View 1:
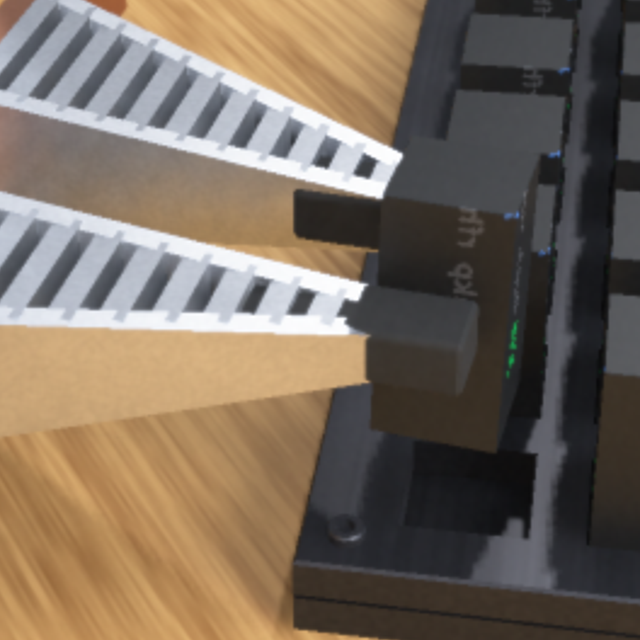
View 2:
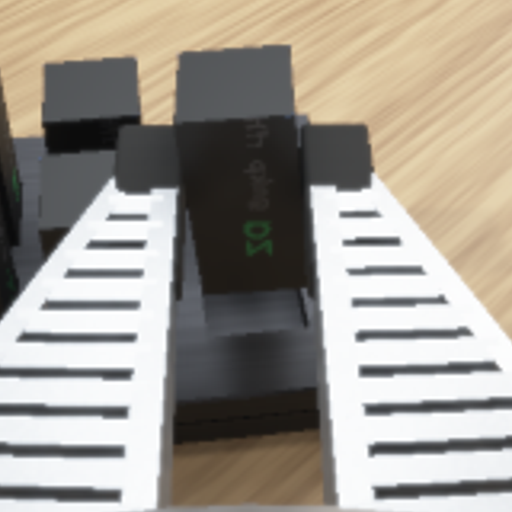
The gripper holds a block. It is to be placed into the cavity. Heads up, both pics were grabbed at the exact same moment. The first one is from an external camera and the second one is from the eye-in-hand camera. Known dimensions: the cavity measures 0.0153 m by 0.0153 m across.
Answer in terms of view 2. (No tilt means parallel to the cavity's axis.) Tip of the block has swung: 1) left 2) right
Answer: 2
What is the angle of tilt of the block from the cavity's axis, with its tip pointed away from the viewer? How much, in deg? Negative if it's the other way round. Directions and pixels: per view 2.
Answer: -1
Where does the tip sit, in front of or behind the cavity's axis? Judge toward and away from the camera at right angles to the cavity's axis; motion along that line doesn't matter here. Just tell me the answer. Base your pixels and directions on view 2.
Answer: in front
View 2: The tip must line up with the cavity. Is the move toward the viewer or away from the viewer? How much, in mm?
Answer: away, 3.1 mm
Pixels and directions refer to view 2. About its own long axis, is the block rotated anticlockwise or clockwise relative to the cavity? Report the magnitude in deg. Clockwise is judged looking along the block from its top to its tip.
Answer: clockwise, 7°
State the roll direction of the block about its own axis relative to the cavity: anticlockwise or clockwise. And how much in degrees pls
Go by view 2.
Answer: clockwise, 7°
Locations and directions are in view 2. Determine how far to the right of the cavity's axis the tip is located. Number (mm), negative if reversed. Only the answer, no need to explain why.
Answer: 0.4
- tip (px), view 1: (445, 406)
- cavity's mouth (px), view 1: (469, 488)
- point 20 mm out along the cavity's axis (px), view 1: (474, 357)
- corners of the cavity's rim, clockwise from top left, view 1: (413, 440), (537, 453), (529, 539), (398, 525)
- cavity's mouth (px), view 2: (252, 293)
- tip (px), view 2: (254, 254)
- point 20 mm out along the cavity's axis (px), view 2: (251, 201)
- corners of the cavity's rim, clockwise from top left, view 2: (197, 261), (293, 252), (309, 327), (207, 337)
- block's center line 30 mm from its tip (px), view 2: (234, 88)
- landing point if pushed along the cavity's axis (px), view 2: (254, 309)
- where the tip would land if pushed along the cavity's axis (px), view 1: (443, 485)
